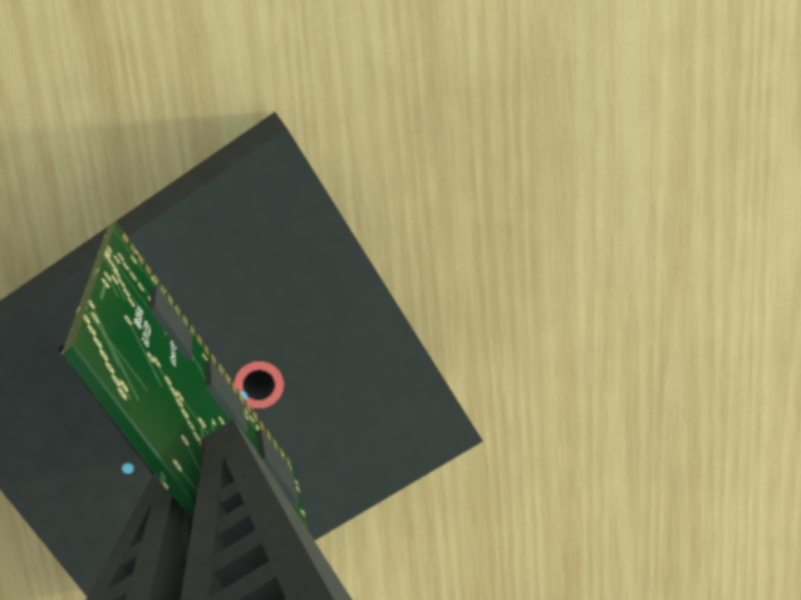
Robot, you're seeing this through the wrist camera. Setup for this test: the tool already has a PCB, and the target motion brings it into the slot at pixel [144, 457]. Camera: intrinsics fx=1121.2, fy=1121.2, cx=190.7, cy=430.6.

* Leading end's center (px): (204, 351)
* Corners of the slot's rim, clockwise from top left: (58, 350), (67, 344), (225, 556), (216, 561)
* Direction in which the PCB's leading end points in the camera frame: [0.00, -0.36, 0.93]
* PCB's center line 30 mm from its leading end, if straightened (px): (206, 415)
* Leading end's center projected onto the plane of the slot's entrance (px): (203, 327)
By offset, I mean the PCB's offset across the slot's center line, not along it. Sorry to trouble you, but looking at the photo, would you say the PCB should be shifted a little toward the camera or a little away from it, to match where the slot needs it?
away
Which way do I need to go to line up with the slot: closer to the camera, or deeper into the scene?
Deeper into the scene.
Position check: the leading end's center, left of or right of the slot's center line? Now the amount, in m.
Right, 0.0095 m
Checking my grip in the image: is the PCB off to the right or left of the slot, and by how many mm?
Right, 9.5 mm
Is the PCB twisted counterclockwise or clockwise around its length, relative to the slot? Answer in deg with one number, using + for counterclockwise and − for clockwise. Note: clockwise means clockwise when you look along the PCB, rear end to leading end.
1
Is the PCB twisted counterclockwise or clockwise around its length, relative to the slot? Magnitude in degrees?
Counterclockwise, 1°
